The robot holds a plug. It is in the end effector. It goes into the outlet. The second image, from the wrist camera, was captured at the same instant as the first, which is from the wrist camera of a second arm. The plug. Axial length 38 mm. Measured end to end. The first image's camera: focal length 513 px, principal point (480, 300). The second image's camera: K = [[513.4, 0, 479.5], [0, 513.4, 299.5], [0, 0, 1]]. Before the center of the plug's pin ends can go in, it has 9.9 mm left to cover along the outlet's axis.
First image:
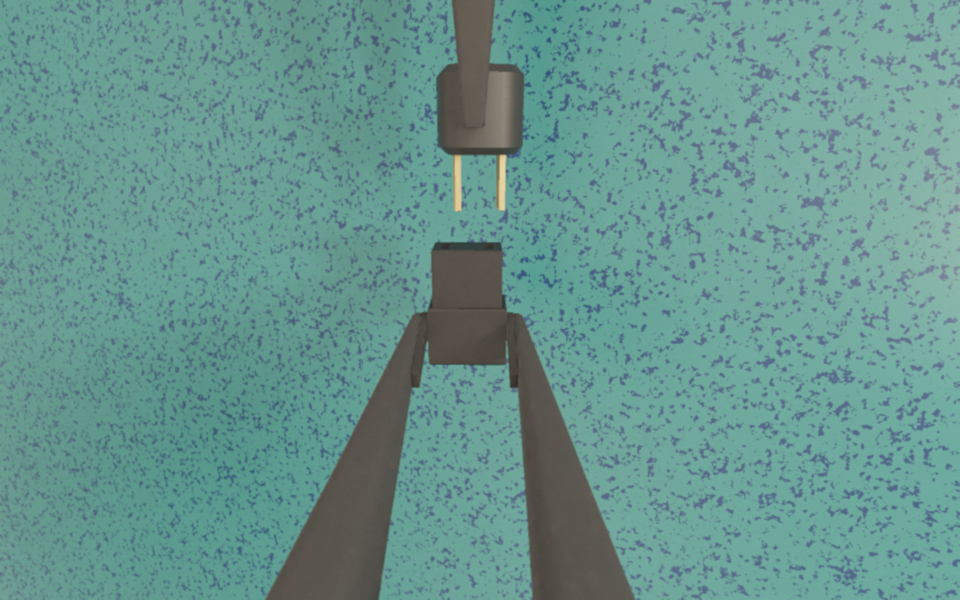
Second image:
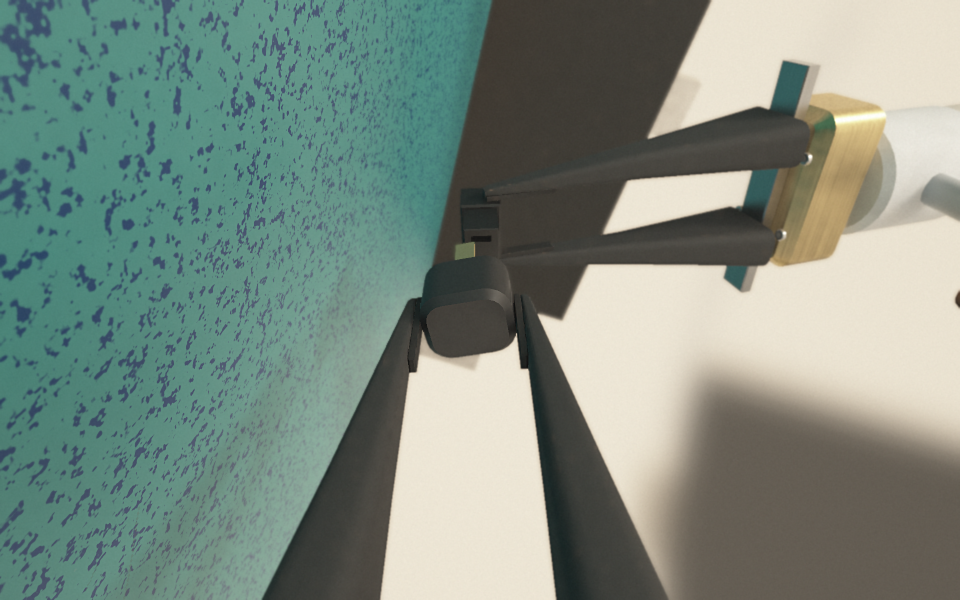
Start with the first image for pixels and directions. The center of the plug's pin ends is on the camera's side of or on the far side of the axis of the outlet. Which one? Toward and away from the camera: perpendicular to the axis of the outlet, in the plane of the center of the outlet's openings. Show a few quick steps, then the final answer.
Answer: The first image: leading end at (478, 209), outlet at (467, 246)
The second image: leading end at (469, 261), outlet at (481, 254)
Let g be the gap along the axis, d the offset away from the first image's camera, and s the offset to the right in the first image
s ≈ 3.3 mm
In the first image it looks 10.6 mm out along the axis: 0.98 g + 0.22 d = 10.6
In the second image it looks -4.4 mm across the axis (right is positive): -1.0 d - 0.03 s = -4.4
Solving: g = 9.9 mm, d = 4.3 mm
So: far side
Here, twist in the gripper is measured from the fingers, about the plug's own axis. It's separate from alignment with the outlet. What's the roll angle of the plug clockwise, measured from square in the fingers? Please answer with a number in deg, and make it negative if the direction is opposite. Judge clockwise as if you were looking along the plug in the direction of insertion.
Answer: -9
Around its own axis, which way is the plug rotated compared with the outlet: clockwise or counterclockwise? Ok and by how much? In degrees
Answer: 9° counterclockwise
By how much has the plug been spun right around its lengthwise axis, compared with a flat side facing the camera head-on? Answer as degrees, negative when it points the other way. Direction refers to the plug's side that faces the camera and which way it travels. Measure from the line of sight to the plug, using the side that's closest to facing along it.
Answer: +8
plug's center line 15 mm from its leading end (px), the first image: (478, 157)
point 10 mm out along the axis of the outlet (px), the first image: (467, 211)
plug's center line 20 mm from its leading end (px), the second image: (468, 293)
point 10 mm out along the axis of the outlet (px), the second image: (482, 269)
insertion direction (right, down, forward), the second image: [-0.01, -0.56, 0.83]
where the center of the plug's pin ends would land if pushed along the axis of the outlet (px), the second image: (469, 247)
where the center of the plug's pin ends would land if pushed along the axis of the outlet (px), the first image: (478, 243)
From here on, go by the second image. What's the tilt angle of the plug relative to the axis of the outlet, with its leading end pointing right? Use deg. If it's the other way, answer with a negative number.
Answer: 0
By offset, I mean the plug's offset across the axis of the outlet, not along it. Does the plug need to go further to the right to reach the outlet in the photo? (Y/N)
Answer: Y
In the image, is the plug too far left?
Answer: Yes
